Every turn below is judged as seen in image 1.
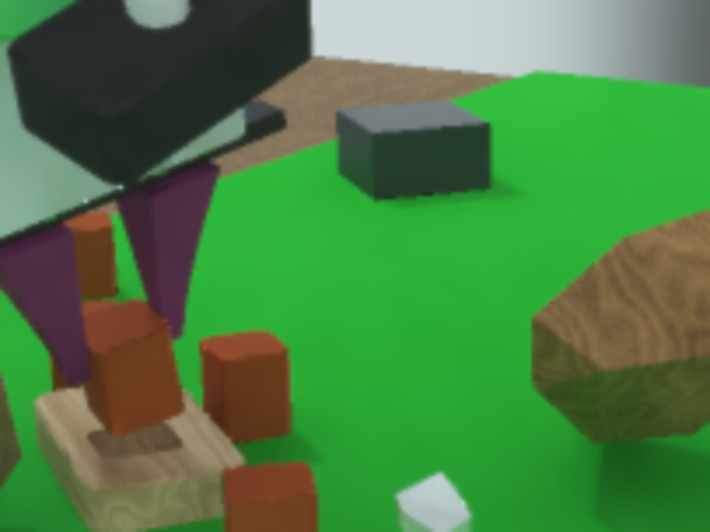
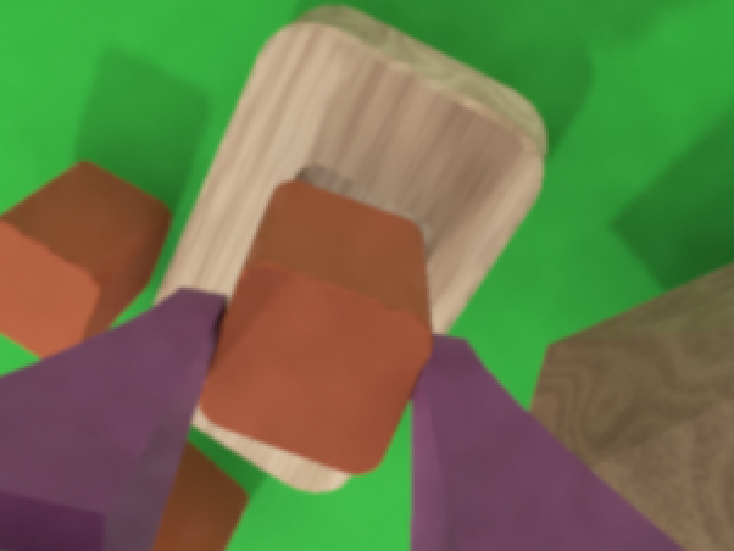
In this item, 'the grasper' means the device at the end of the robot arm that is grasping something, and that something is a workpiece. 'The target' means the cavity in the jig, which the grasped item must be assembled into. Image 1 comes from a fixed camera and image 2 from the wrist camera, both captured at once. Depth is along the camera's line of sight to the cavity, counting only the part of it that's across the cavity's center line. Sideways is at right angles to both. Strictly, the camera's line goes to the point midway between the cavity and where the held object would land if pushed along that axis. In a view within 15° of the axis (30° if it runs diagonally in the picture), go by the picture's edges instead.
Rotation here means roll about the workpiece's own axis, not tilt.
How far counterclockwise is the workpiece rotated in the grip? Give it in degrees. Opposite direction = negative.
-11
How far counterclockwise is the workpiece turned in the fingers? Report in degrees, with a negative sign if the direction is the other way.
-11
